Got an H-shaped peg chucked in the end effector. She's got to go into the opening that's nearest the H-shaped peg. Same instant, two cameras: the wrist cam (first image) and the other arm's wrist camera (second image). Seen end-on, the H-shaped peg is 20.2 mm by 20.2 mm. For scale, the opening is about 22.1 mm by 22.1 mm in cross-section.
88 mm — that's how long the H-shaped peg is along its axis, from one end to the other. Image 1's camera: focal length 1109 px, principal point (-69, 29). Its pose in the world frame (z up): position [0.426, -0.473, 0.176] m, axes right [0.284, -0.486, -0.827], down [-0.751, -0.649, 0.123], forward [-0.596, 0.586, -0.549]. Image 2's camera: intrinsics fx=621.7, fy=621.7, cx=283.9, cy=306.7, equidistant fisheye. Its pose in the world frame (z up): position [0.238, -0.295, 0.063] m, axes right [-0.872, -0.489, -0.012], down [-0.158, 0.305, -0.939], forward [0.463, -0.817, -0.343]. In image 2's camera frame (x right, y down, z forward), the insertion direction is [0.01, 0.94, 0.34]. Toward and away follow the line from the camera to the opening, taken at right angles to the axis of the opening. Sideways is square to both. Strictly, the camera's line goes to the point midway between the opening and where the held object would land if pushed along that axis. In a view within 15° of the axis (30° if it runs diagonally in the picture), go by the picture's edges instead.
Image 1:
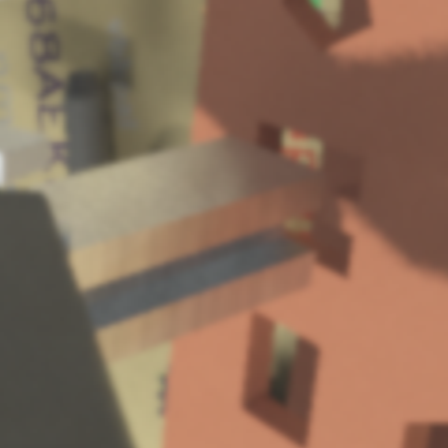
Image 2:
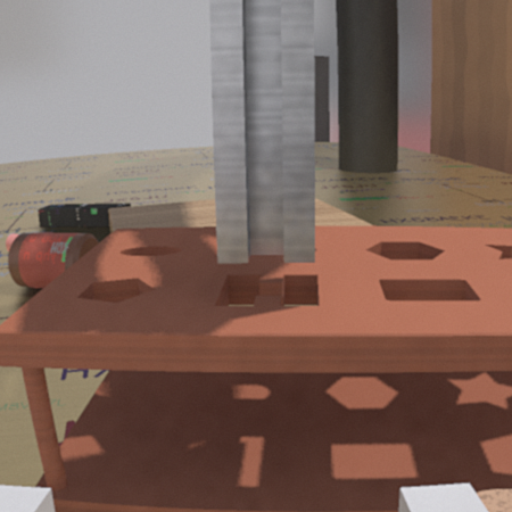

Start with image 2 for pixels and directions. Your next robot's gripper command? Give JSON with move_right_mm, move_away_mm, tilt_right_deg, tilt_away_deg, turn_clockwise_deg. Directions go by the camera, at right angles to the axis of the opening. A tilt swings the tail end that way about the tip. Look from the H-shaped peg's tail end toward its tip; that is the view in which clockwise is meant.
{"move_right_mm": 0.0, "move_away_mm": -0.2, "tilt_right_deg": 0, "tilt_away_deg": 0, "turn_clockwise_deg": 0}

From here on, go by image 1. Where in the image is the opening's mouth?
(302, 197)

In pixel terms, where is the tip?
(268, 208)

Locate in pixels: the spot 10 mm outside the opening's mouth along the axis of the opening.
(264, 209)

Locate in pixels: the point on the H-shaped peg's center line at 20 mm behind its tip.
(187, 234)

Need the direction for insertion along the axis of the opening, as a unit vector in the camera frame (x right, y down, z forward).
[0.83, -0.12, 0.55]

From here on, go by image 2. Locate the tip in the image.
(269, 250)

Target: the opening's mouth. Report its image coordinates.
(269, 289)

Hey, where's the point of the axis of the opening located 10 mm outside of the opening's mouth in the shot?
(268, 246)

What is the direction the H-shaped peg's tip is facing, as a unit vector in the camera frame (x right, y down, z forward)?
[0.01, 0.94, 0.34]

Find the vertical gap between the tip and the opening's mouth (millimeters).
9.0 mm

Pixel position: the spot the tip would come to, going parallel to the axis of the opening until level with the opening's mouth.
(269, 289)

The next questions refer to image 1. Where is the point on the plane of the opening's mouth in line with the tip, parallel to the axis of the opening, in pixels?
(302, 197)
